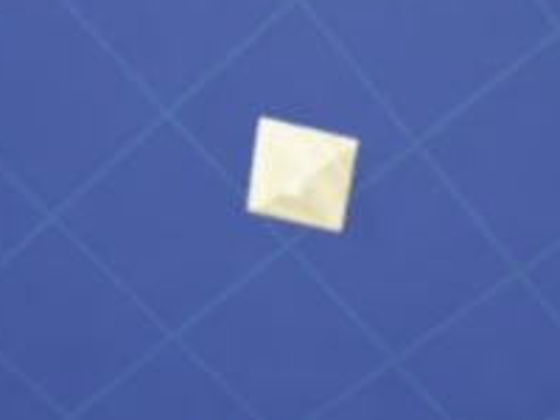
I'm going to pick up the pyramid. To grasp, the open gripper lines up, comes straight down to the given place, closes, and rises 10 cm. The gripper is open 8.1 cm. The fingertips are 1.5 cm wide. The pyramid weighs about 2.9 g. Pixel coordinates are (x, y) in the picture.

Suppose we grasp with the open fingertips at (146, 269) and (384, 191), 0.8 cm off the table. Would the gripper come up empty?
Yes.
